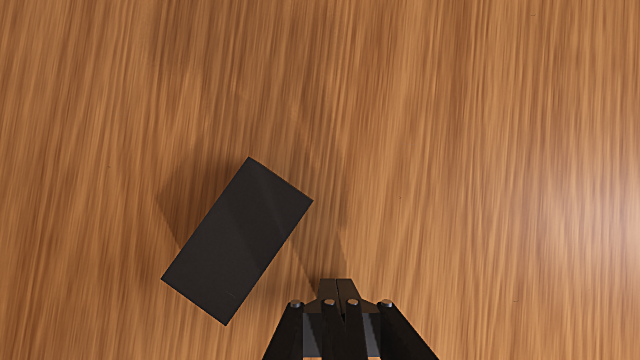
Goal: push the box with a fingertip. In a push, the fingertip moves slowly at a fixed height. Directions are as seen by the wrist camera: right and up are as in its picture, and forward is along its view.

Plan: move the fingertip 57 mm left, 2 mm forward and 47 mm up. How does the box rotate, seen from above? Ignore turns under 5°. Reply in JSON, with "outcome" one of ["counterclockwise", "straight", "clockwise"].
{"outcome": "counterclockwise"}

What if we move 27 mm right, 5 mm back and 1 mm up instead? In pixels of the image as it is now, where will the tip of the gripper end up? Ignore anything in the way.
(384, 297)

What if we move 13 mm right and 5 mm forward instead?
(356, 291)
